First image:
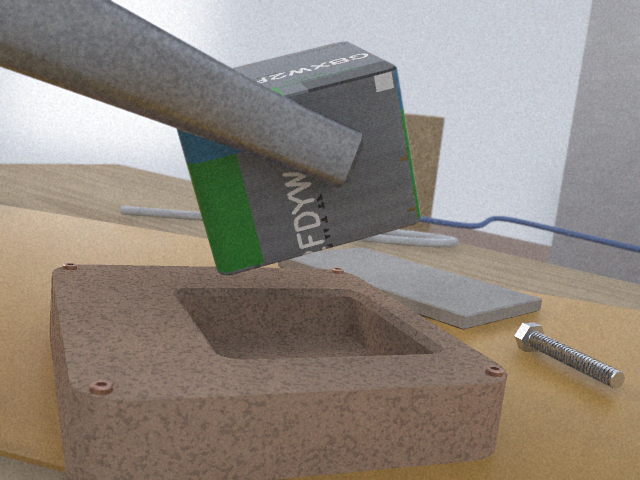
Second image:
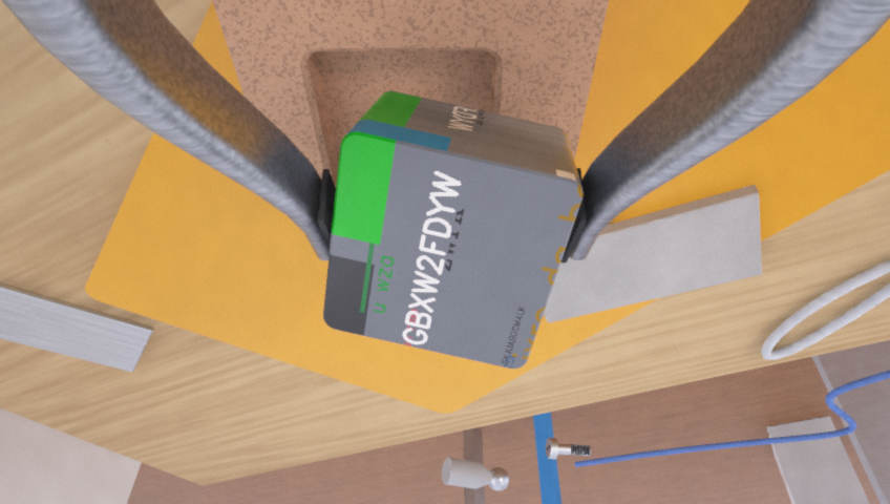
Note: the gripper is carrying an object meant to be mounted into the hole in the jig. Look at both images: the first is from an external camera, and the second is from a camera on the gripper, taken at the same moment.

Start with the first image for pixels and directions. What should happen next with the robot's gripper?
Swing the object's tail end 17 degrees right and 14 degrees to the far side, pivoting on its leading end. Roll it 10 degrees counterclockwise, as seen from its tail end. Shift the object 2 mm right and 17 mm to the near side. Then guide it straight in.

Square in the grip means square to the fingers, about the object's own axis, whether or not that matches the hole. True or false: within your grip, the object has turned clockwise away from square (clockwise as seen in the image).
True
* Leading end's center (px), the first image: [304, 215]
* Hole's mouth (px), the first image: [300, 317]
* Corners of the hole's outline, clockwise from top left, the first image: [177, 289], [352, 290], [442, 350], [225, 357]
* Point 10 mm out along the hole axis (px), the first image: [303, 282]
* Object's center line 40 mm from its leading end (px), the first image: [273, 80]
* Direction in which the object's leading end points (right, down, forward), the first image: [0.20, 0.90, 0.40]
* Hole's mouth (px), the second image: [406, 132]
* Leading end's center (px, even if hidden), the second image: [456, 196]
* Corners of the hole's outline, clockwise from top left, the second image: [303, 54], [497, 53], [488, 194], [334, 194]
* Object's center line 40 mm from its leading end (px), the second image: [442, 260]
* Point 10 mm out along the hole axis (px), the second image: [404, 152]
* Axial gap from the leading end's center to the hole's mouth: 26 mm
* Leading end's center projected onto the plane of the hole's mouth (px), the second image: [456, 143]
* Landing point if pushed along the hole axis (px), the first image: [295, 300]
